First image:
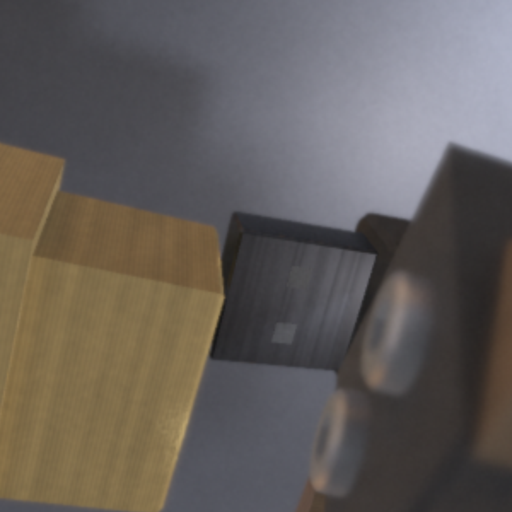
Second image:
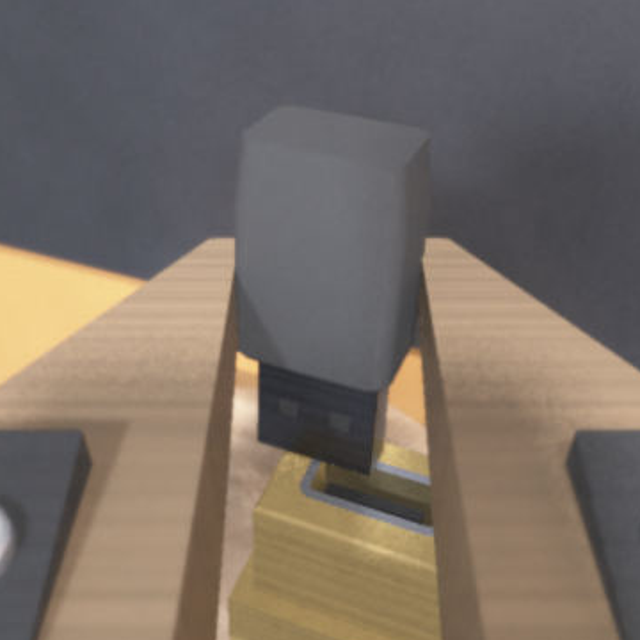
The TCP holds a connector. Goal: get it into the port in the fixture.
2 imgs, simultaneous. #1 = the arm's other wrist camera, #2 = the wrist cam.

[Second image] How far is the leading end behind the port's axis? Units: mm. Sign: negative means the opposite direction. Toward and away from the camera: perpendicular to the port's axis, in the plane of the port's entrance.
4.1
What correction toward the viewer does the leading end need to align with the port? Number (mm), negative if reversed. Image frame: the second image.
4.1
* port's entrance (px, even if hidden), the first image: (191, 367)
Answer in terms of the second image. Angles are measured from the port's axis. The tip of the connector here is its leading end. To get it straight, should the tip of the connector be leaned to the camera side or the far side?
Lean it 6° to the far side.
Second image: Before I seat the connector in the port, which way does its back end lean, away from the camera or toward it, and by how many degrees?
Away from the camera, by 6 degrees.
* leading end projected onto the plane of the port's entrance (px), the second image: (319, 451)
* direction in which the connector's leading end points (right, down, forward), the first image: [-0.89, -0.13, -0.44]
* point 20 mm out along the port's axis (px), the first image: (409, 404)
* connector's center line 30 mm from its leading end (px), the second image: (335, 170)
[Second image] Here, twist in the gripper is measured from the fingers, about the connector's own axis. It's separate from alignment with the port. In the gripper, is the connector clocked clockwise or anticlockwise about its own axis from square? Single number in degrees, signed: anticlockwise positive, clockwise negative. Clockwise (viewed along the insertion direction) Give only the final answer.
-21
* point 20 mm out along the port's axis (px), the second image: (396, 332)
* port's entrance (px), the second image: (377, 489)
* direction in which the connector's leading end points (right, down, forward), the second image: [-0.05, 0.86, 0.50]
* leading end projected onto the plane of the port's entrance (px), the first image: (210, 283)
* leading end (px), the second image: (320, 446)
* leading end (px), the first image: (220, 285)
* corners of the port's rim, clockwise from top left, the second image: (325, 453), (445, 490), (432, 529), (308, 488)
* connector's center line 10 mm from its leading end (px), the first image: (332, 299)
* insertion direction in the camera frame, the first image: [-0.91, -0.20, -0.36]
